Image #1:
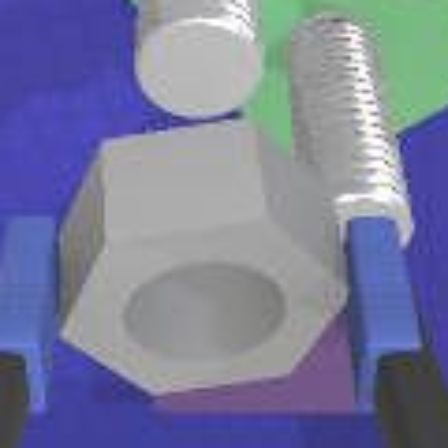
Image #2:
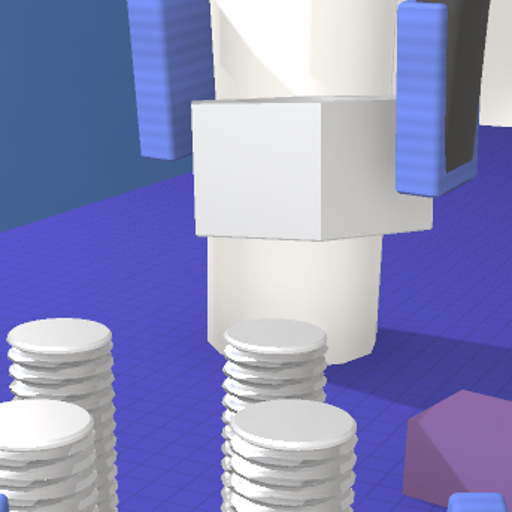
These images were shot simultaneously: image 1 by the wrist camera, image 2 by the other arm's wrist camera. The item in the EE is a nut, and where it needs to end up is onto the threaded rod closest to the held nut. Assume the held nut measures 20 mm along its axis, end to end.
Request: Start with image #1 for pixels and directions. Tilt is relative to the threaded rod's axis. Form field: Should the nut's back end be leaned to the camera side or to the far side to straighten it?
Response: The back end should be leaned 3° to the camera side.

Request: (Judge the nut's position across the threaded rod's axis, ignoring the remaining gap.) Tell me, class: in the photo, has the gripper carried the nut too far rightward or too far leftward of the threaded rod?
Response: It has carried it too far leftward.

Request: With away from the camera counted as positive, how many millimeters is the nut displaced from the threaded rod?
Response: 1 mm

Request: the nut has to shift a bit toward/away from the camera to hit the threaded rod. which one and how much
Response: toward, 1 mm

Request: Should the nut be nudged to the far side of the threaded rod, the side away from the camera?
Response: No

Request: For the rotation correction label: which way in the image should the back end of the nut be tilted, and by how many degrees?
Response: Left, 5°
